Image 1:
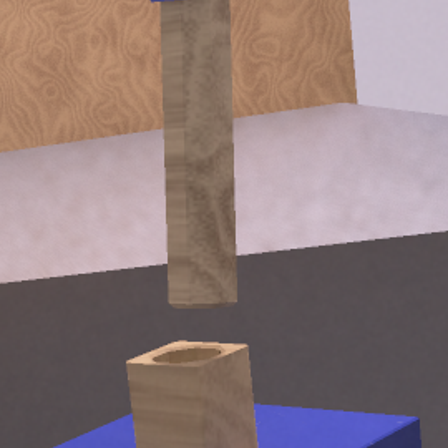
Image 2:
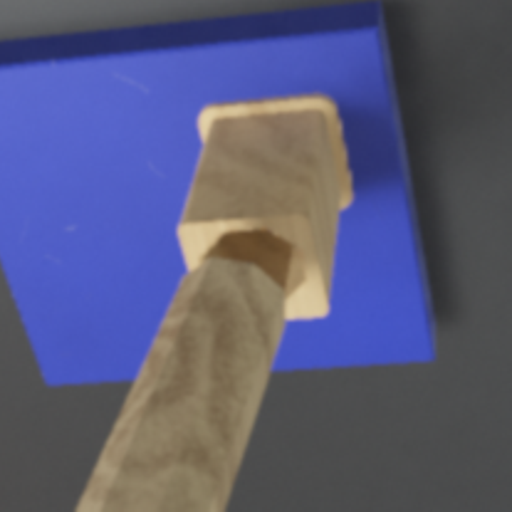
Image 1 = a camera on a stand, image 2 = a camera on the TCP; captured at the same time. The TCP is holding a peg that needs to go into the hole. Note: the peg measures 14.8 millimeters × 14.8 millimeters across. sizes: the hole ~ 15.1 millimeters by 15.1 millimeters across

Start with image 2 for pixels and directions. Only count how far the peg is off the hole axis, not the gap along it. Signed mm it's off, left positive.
2 mm

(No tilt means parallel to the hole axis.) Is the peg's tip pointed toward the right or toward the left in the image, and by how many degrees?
Toward the right, 7°

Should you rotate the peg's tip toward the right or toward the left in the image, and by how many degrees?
Toward the left, 7°

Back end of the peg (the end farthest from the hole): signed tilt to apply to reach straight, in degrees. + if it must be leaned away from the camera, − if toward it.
-3°

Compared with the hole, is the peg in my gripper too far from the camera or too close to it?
It's too close to the camera.

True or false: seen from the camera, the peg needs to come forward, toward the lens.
False
